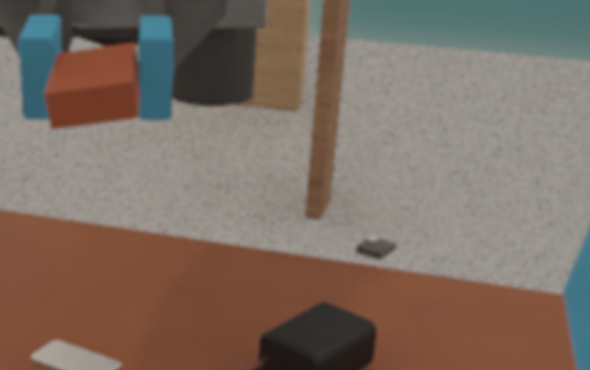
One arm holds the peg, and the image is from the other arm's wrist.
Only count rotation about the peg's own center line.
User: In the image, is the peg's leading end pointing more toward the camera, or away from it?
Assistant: toward

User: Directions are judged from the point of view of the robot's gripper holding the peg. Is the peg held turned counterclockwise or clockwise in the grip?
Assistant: clockwise

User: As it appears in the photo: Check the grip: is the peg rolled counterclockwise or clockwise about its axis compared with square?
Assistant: counterclockwise

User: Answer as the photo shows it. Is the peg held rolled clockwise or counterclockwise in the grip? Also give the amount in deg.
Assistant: counterclockwise, 8°
